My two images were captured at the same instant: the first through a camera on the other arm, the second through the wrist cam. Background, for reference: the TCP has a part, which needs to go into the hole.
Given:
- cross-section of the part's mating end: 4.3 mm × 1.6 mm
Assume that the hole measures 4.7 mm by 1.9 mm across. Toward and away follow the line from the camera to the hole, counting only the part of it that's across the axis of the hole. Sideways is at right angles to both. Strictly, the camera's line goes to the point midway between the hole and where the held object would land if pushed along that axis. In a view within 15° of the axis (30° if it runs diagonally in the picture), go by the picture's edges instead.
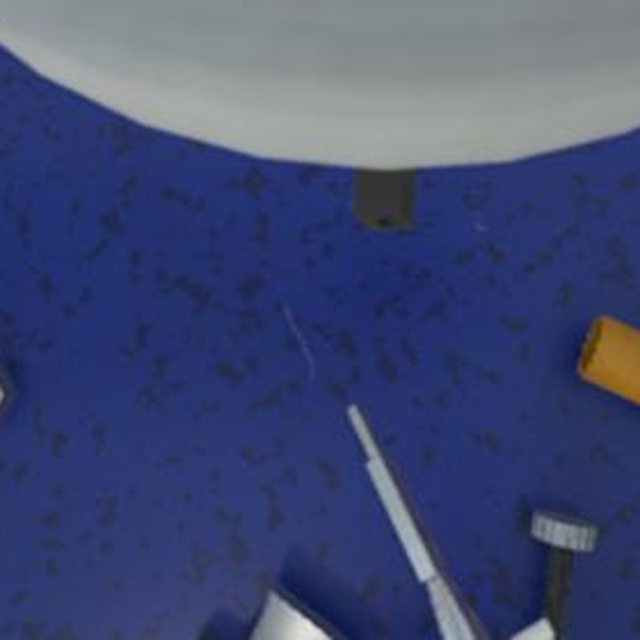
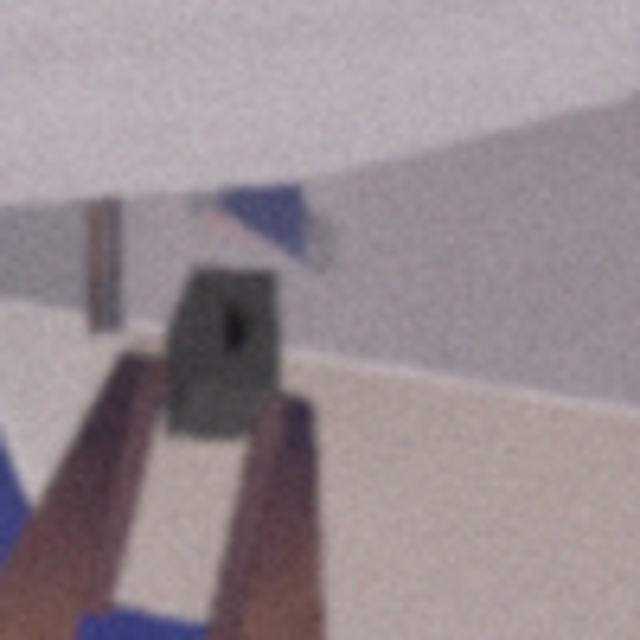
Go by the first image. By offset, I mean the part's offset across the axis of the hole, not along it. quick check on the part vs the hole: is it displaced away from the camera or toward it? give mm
away from the camera, 0.9 mm

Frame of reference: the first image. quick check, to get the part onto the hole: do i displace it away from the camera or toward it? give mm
toward the camera, 0.9 mm

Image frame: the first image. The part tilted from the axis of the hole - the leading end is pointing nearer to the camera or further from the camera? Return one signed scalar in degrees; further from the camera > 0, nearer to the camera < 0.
+8

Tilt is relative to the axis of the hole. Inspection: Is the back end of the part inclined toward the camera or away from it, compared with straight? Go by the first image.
The back end is inclined 8° toward the camera.

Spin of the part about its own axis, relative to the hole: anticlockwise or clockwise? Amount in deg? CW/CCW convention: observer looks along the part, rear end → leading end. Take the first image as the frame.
Unclear from this view: probably between 3° clockwise and 26° anticlockwise. I'd look again from closer, or from another side.

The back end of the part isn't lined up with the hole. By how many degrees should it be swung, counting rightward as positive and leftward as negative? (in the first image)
-29°

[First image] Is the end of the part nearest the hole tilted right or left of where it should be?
left
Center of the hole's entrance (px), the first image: [384, 222]
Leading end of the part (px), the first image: [354, 407]
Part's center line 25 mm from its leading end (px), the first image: [446, 599]
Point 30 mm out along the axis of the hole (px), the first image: [377, 442]
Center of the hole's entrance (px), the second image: [236, 326]
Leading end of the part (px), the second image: [329, 247]
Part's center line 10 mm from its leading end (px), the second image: [274, 211]
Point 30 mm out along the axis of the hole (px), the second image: [290, 230]
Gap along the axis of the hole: 25.7 mm
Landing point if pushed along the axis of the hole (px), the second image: [277, 327]
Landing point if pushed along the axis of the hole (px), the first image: [362, 223]
